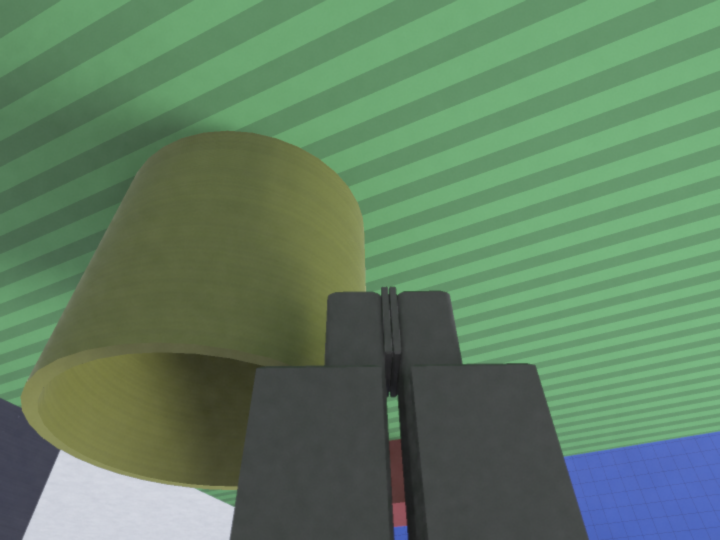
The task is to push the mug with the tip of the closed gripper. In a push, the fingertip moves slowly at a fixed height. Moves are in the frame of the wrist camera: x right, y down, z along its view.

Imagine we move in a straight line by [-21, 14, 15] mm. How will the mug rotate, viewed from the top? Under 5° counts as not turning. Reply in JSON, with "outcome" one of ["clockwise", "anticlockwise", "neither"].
{"outcome": "neither"}
